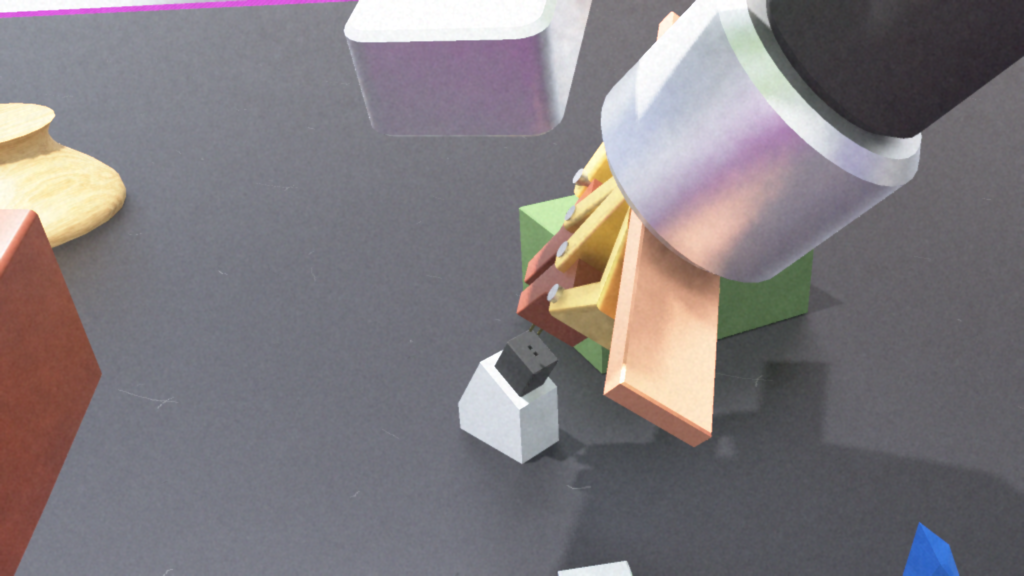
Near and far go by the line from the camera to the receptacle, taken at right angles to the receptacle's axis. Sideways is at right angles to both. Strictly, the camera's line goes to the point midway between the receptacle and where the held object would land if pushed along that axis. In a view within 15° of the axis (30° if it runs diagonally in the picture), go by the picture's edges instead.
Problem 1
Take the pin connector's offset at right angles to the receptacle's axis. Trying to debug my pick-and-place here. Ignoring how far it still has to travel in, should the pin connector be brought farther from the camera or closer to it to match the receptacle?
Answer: Farther

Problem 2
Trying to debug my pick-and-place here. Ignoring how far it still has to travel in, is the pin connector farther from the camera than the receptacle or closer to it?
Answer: Closer

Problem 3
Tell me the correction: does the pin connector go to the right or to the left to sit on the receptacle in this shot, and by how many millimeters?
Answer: To the right, 2 millimeters

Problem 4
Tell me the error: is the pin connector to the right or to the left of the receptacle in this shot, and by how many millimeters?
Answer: To the left, 2 millimeters

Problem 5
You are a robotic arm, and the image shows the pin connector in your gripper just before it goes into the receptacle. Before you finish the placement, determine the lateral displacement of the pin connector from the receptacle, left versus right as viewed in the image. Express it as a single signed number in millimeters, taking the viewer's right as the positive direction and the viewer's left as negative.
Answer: -2 mm

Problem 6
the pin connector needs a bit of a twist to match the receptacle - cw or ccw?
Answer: cw

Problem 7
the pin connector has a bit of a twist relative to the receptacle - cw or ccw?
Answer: ccw

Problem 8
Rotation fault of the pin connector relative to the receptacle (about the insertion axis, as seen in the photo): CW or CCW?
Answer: CCW
